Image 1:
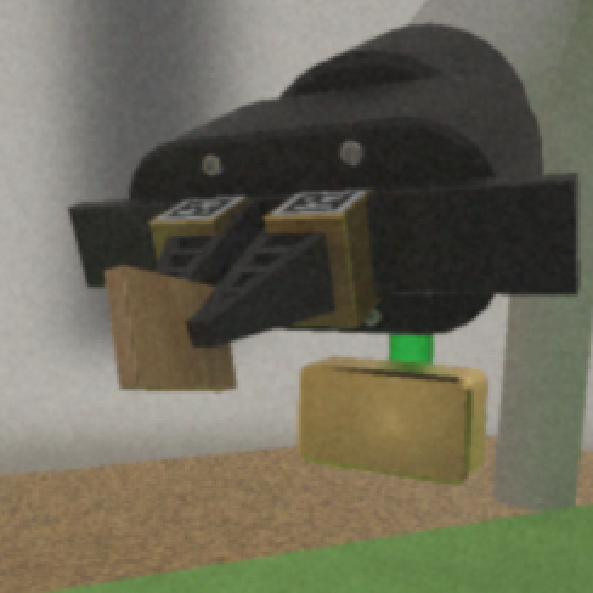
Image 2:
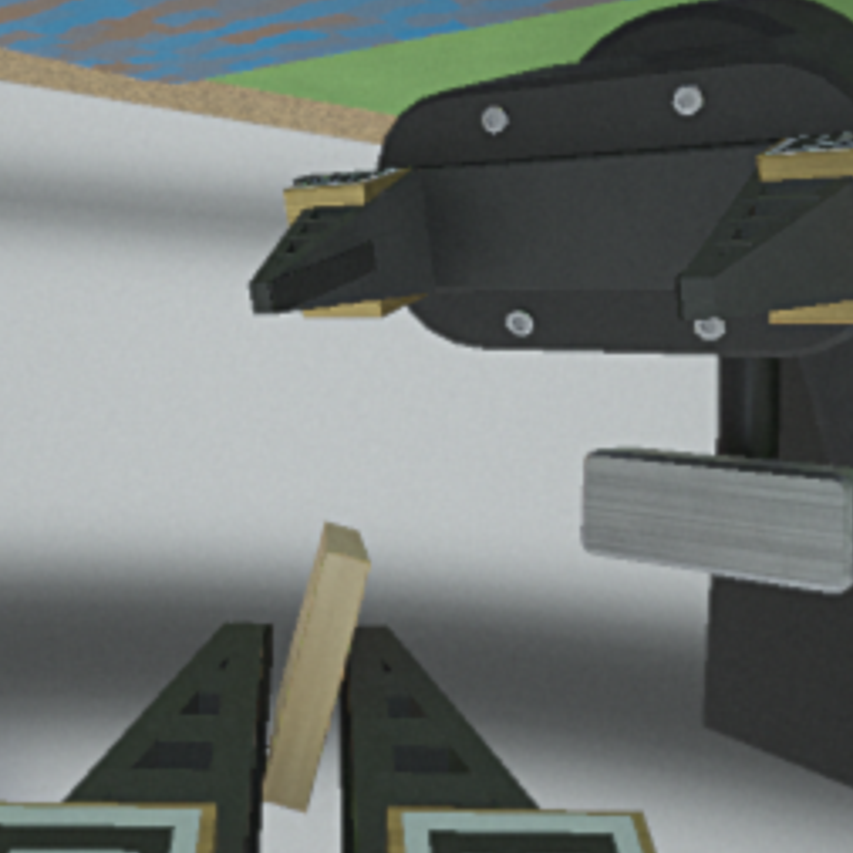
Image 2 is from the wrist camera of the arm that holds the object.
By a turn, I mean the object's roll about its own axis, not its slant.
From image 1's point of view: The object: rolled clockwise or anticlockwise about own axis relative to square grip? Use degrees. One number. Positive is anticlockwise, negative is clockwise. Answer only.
+14

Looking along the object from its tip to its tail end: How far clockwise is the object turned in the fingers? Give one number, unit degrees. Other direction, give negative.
-14

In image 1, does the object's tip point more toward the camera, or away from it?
Toward

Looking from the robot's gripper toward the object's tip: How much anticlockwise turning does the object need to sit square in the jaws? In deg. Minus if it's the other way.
+14
